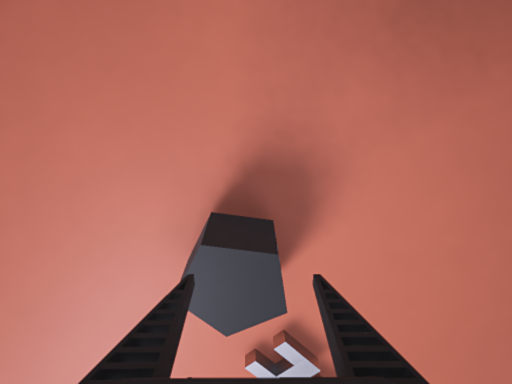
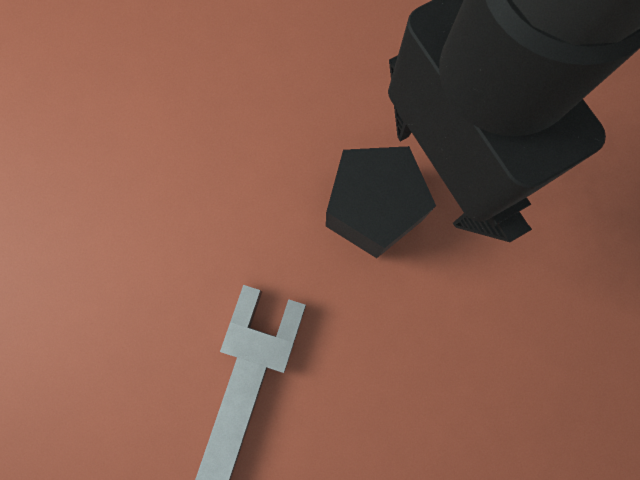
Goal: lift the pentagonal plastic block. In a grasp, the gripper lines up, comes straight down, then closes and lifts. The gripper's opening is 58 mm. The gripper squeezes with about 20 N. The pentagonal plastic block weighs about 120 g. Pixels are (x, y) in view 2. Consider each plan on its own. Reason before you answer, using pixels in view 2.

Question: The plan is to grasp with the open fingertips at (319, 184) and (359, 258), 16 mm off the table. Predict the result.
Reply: Way in: clear.
The fingers overlap it by 24 mm from their tips.
They meet a corner or a slope.
That's too steep for friction to hold.
Answer: It slips out as the fingers close.

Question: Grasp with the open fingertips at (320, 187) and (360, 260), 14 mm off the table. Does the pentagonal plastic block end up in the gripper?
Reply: Way in: clear.
The fingers overlap it by 26 mm from their tips.
They meet a corner or a slope.
That's too steep for friction to hold.
Answer: No

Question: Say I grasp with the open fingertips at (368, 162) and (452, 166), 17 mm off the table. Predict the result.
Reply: Way in: a finger hits the pentagonal plastic block at (369, 153).
Answer: A finger hits the pentagonal plastic block on the way in.

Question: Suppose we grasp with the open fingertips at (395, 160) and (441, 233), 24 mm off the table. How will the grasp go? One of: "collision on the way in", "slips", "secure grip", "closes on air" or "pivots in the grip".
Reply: Way in: a finger hits the pentagonal plastic block at (392, 150).
Answer: collision on the way in
